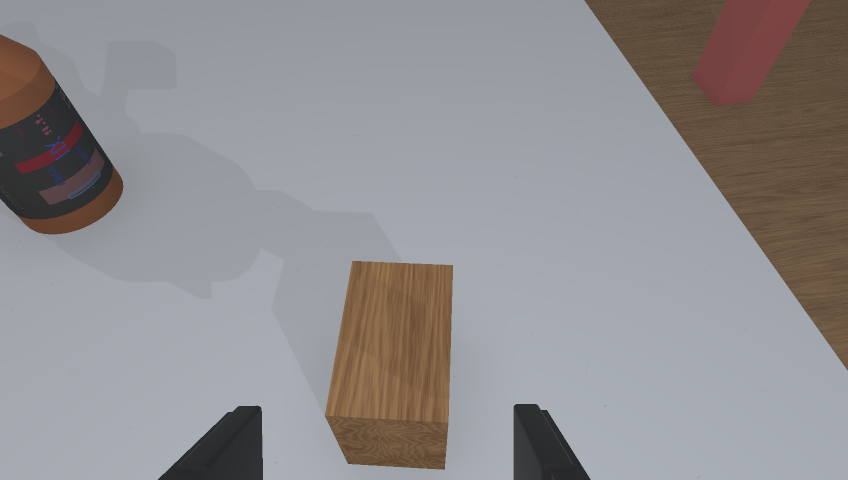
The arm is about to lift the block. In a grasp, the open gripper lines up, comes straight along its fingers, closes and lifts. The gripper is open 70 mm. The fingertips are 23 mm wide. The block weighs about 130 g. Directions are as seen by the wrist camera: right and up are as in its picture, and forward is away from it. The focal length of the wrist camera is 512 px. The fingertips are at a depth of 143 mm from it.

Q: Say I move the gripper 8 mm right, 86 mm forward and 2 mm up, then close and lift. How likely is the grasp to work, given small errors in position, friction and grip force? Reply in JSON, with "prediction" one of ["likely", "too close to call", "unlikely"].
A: {"prediction": "too close to call"}
